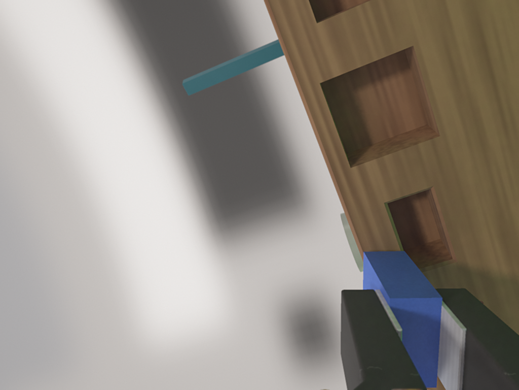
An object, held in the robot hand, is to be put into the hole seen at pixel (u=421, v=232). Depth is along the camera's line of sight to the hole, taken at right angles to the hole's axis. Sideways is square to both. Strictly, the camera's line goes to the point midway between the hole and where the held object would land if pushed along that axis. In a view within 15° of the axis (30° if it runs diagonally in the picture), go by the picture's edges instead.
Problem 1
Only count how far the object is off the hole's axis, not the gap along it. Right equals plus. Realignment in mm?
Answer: 18.4 mm
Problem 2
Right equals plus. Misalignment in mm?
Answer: -18.4 mm
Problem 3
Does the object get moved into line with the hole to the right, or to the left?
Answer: right
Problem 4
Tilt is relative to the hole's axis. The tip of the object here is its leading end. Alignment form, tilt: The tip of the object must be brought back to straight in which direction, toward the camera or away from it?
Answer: The tip must be brought back 5.9° toward the camera.
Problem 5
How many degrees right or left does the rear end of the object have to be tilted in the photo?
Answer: 6.6° left.
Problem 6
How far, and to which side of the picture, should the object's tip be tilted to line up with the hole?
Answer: 6.6° to the right
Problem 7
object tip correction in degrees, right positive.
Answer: 6.6
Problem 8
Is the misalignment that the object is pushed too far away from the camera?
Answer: Yes
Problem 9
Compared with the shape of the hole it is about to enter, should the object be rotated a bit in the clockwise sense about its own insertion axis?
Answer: No
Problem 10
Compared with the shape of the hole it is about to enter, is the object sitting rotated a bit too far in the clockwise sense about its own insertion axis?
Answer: Yes
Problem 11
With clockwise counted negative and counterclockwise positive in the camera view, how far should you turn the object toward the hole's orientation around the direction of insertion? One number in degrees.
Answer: +20.7°
